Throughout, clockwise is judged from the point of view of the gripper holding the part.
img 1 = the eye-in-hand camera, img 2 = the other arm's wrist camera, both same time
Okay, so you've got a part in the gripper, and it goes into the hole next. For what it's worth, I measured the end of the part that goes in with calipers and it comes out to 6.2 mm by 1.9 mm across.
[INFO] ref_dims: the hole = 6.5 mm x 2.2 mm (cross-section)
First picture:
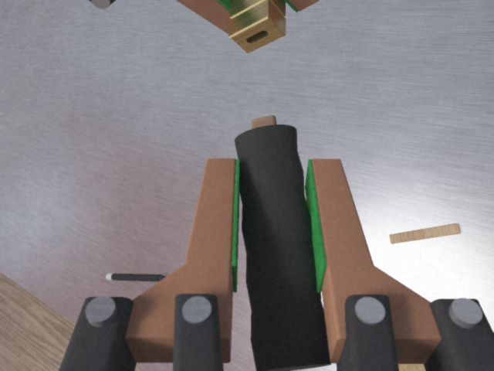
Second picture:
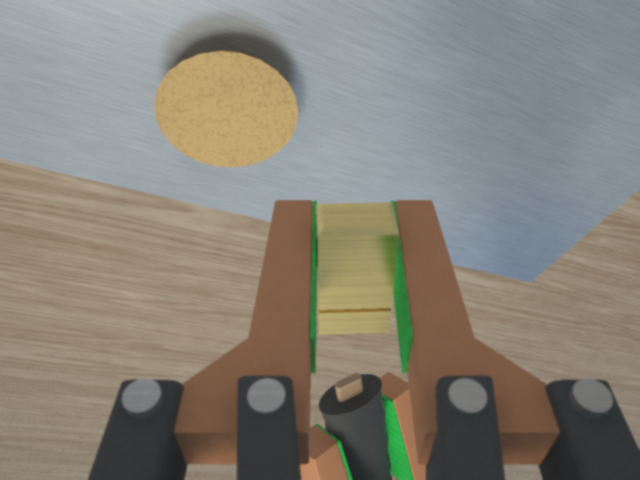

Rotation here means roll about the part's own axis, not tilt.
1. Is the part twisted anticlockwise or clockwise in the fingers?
anticlockwise
